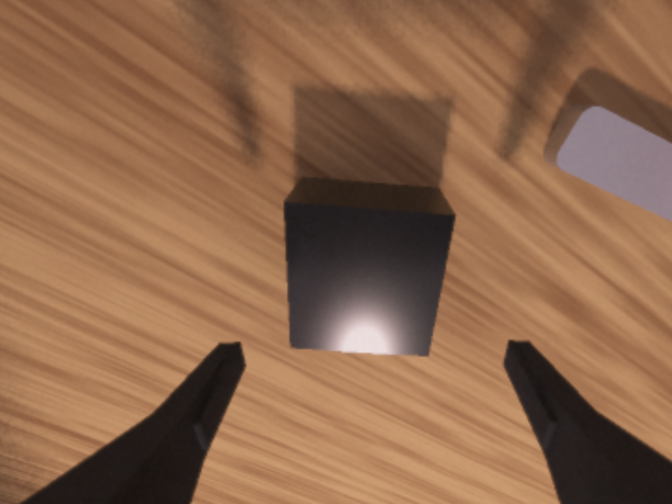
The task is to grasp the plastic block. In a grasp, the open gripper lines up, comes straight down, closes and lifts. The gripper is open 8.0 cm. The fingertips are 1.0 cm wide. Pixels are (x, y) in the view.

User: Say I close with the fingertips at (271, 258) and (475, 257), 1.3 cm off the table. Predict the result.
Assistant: It's held firmly, and lifts cleanly.
